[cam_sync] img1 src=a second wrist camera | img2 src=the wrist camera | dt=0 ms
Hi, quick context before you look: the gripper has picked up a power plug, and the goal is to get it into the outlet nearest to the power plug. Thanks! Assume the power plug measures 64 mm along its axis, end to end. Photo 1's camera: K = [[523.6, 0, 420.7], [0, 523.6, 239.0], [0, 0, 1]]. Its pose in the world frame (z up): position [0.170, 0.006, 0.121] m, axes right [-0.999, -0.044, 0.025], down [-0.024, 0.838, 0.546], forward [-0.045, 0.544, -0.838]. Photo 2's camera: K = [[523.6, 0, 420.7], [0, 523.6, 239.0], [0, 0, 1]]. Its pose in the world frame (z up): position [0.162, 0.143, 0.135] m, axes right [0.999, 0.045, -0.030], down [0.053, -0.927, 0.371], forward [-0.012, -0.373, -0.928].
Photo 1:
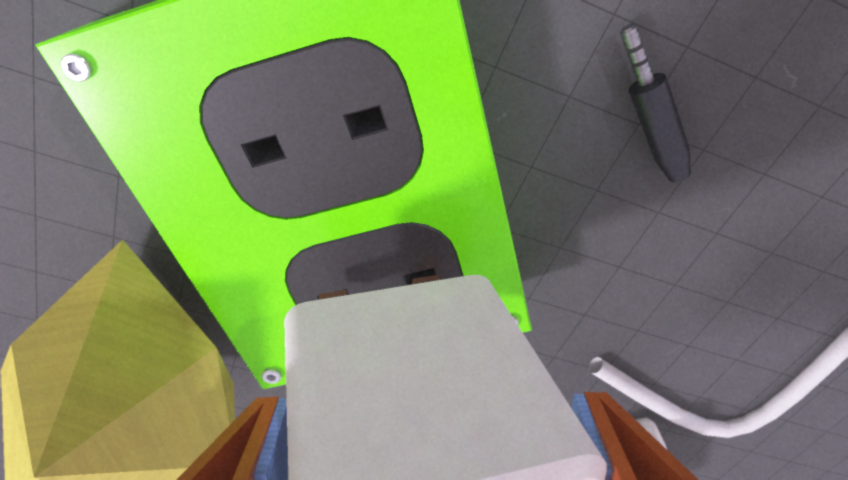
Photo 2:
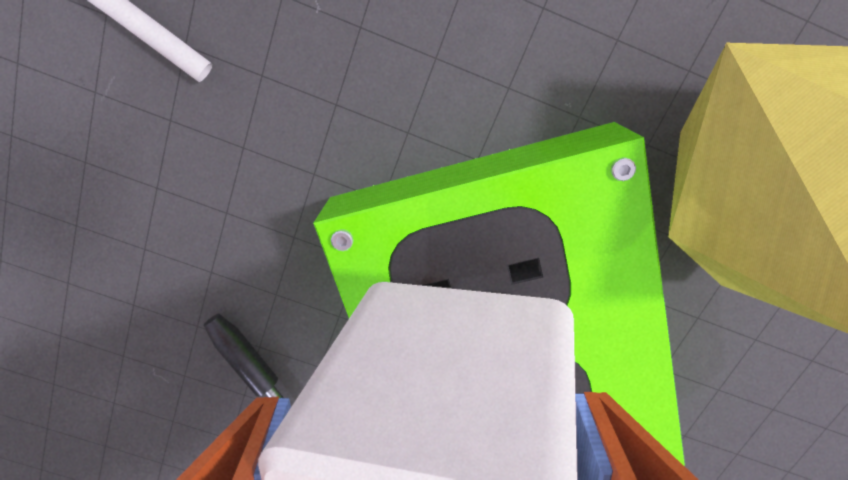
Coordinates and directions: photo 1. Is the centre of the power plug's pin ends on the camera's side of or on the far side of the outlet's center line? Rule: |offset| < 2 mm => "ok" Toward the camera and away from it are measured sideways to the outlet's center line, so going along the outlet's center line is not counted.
Camera's side
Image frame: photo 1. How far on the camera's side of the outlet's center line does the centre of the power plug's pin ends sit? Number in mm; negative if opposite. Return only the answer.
2.7
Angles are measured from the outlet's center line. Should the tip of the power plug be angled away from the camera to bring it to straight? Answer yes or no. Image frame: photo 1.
no
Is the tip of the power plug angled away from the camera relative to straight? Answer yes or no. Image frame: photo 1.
yes
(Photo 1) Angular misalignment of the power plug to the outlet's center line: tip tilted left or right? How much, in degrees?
Left, 12°
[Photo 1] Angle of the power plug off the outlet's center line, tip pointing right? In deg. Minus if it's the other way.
-12
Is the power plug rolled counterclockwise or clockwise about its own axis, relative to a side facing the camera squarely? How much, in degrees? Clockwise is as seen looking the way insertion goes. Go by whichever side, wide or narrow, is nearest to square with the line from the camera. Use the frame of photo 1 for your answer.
Clockwise, 10°
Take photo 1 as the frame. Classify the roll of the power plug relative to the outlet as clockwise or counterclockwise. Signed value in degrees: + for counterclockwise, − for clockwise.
-14
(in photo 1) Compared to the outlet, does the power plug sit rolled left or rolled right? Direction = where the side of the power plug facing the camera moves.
Right
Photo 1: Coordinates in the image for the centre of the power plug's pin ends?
(379, 290)
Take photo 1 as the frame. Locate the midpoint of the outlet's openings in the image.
(378, 290)
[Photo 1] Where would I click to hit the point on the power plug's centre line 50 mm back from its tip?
(434, 469)
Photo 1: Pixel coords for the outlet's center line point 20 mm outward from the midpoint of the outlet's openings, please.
(373, 349)
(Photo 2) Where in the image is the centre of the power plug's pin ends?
(477, 297)
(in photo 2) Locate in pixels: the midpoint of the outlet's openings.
(480, 281)
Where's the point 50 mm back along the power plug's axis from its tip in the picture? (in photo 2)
(429, 465)
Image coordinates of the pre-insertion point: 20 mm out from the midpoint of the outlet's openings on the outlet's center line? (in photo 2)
(487, 325)
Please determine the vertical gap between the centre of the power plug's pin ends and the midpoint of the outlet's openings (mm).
3.2 mm
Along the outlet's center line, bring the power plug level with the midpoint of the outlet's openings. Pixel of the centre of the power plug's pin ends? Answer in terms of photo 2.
(476, 291)
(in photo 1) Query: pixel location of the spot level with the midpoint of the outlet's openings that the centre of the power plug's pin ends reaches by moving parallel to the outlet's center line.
(380, 281)
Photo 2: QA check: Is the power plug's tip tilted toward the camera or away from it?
The tip is tilted 2° toward the camera.
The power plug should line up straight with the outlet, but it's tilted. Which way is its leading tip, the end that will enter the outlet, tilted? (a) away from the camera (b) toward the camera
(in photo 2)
b
